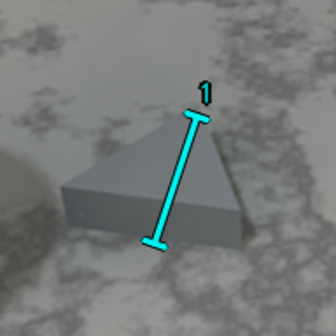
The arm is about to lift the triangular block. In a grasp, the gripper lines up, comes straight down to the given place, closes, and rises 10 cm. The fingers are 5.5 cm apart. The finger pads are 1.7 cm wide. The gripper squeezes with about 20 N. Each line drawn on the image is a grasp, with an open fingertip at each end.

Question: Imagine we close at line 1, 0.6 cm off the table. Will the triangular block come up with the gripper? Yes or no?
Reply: Yes
